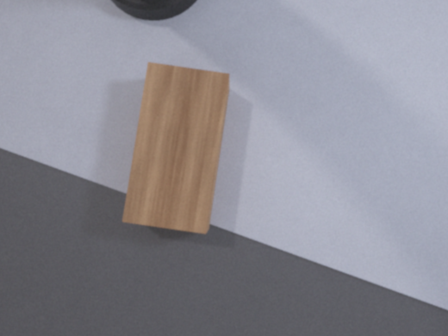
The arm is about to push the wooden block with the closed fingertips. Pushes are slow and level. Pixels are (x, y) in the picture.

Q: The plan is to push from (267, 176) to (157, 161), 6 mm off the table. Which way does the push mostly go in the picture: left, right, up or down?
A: left

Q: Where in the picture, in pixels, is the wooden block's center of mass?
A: (180, 149)

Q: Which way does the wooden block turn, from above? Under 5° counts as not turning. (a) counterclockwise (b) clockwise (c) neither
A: b
